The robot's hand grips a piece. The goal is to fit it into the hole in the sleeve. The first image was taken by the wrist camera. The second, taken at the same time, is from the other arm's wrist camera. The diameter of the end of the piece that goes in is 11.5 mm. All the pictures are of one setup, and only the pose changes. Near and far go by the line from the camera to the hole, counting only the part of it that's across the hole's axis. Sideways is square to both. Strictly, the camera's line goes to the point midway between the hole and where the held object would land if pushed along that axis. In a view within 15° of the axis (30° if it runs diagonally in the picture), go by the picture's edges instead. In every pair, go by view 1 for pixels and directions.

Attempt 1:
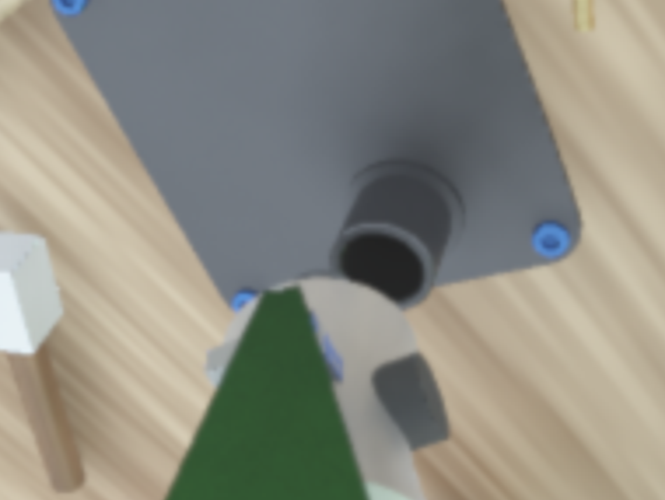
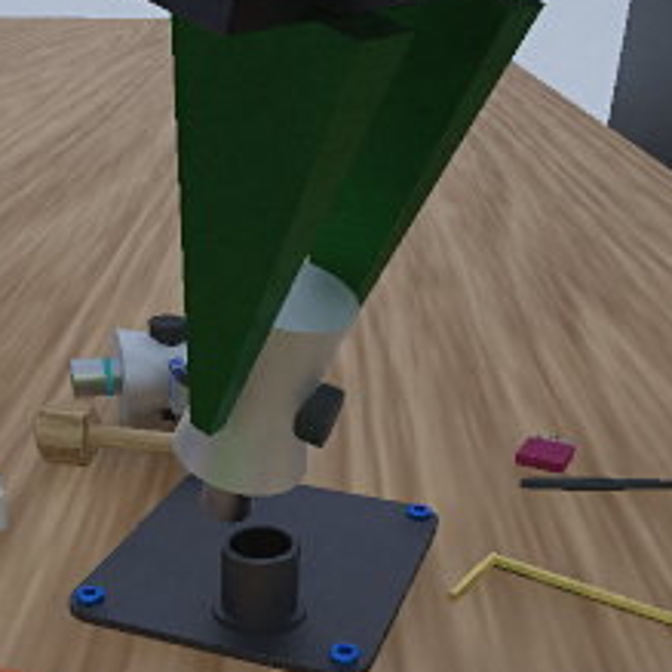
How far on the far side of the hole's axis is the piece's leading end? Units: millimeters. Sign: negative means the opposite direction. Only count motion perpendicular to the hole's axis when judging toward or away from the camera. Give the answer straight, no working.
4.9
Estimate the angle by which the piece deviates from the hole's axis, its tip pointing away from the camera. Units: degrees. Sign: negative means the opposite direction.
6.6
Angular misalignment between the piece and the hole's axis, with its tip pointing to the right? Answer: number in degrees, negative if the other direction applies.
-15.0

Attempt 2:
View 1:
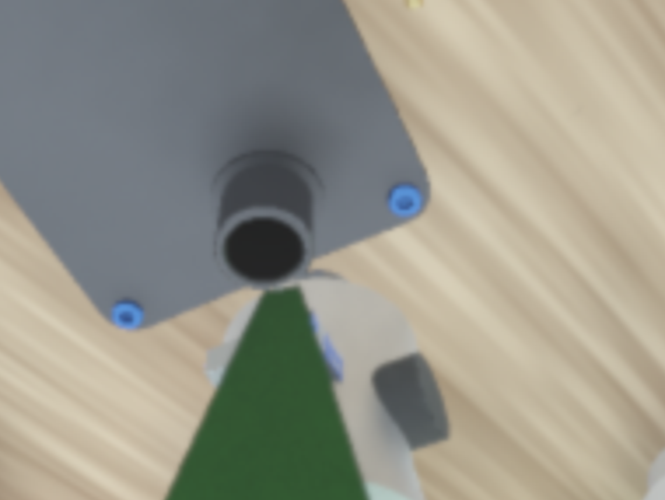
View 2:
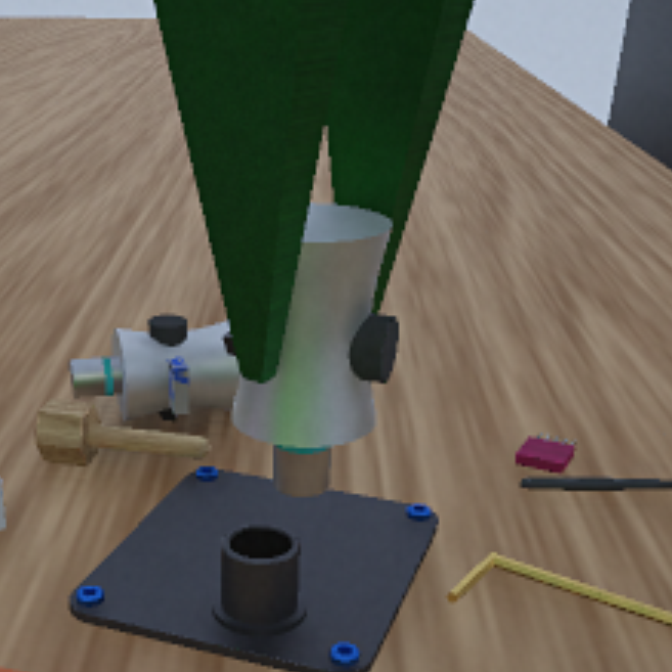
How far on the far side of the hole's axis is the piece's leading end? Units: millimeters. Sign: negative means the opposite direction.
-2.4
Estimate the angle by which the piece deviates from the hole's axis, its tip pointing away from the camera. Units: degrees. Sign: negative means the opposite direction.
0.0
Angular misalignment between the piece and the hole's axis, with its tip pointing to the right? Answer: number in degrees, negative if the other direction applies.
0.0

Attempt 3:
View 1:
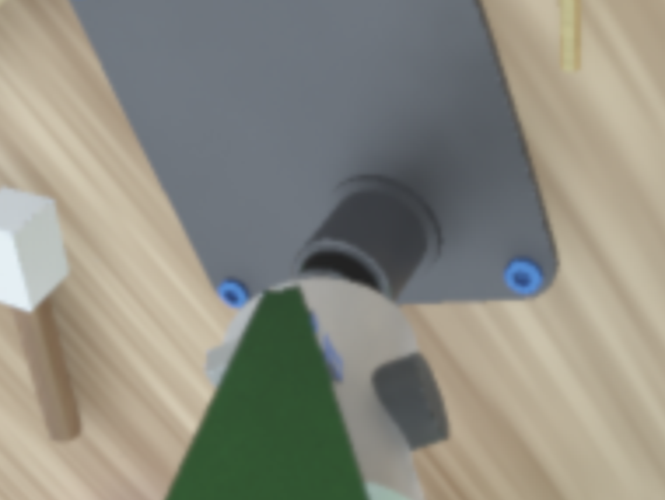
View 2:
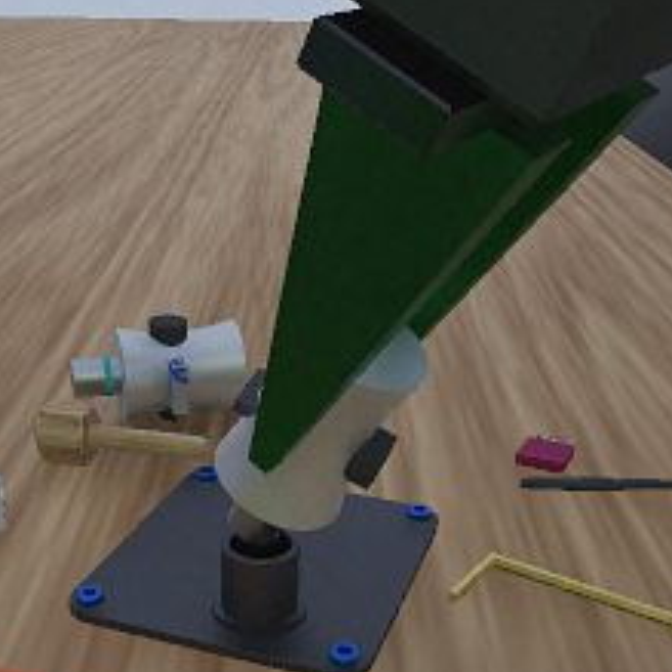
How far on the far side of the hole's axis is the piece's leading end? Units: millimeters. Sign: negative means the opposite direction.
1.2
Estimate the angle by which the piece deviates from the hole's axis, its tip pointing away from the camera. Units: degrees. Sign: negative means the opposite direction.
16.0
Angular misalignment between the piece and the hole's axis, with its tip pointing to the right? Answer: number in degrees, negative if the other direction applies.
-21.0

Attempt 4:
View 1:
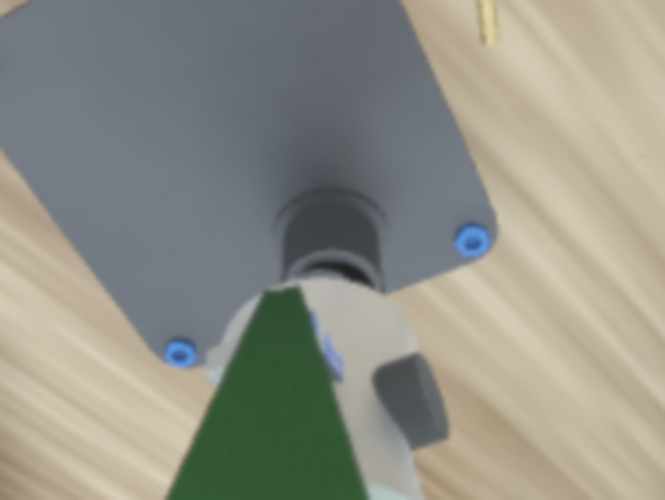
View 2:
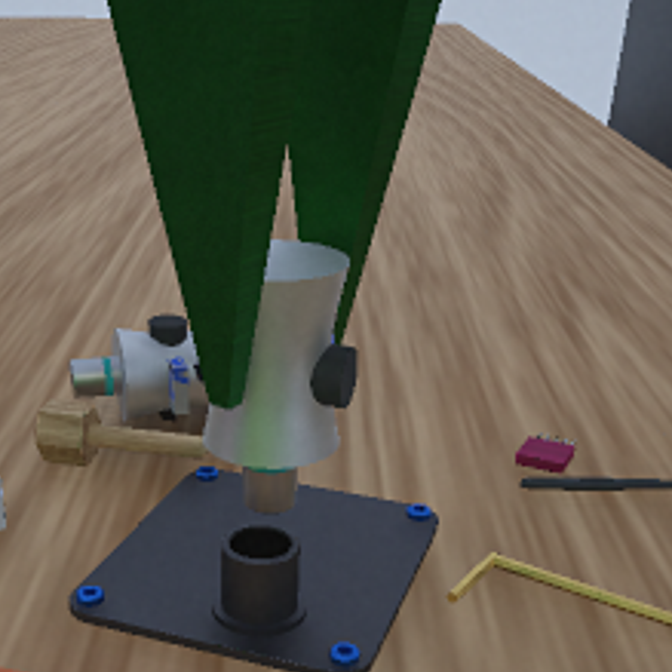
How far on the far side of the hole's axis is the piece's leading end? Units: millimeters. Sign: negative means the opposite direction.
-4.6
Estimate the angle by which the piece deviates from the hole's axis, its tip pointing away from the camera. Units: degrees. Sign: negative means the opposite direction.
0.0
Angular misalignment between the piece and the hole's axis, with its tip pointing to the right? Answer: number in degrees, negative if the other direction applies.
0.0
